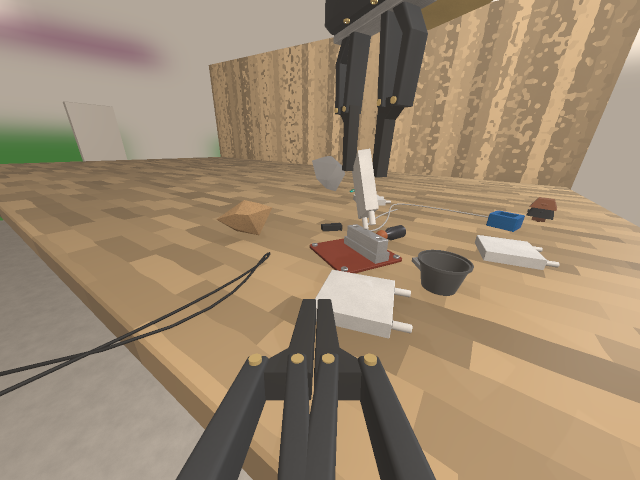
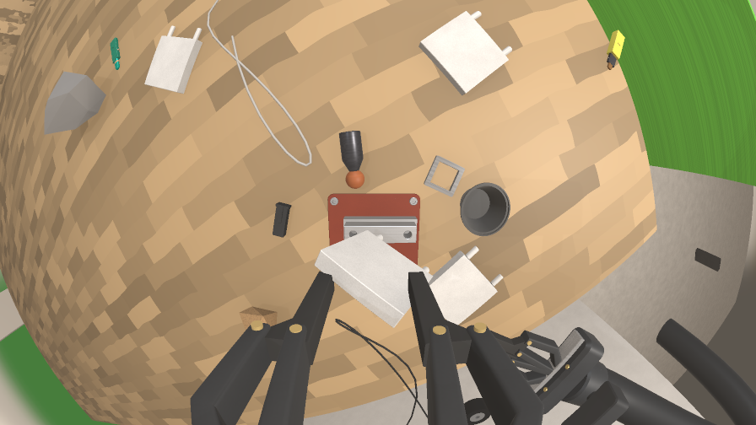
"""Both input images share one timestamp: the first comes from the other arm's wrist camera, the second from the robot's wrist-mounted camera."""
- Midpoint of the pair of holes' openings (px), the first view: (366, 232)
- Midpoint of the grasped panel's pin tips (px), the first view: (369, 227)
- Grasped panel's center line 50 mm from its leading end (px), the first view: (362, 175)
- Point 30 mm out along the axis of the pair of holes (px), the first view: (369, 203)
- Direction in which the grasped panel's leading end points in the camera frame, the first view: [0.13, 0.99, -0.03]
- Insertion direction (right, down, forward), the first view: [-0.03, 0.92, 0.39]
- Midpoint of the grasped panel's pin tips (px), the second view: (402, 253)
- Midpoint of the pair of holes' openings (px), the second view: (380, 234)
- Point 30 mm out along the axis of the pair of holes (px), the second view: (380, 249)
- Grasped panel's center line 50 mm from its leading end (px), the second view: (368, 279)
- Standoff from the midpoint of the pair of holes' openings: 11.3 mm
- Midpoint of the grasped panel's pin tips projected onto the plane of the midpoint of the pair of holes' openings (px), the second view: (401, 247)
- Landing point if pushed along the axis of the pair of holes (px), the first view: (367, 238)

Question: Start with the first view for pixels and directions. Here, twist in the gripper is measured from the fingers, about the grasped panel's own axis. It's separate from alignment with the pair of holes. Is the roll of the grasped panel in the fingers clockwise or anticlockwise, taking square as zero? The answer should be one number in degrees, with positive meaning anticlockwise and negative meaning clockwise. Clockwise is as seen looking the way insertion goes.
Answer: -29

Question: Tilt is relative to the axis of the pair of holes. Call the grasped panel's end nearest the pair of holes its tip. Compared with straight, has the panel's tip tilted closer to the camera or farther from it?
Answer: Closer to the camera.

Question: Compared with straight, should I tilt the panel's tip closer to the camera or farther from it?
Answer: Farther from the camera.

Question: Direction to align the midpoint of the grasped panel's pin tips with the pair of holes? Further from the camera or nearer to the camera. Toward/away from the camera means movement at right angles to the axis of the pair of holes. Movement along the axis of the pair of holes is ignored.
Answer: Further

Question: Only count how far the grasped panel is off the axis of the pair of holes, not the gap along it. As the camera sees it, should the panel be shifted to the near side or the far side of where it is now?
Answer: the far side

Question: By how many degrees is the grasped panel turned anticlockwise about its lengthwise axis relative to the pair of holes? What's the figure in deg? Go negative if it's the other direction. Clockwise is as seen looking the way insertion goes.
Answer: -28

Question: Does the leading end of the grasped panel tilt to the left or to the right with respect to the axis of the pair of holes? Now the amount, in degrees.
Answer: Right, 14°

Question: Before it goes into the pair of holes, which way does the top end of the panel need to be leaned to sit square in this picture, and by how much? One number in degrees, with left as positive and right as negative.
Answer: -14°

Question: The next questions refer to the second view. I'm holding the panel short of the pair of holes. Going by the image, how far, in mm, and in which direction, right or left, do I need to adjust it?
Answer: 13.7 mm, left

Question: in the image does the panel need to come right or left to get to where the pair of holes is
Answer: left

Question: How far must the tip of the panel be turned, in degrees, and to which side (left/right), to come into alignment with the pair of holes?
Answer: 25 degrees, left

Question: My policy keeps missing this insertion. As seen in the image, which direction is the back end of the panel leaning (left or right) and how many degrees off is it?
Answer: Left, 25 degrees
